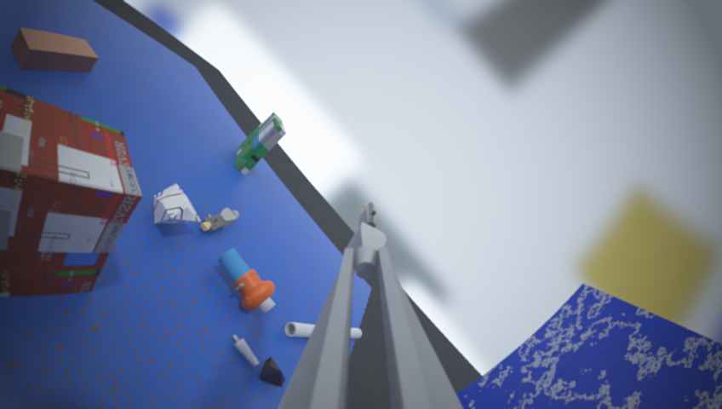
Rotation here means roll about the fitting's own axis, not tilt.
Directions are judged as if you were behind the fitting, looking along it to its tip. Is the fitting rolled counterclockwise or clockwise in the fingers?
clockwise
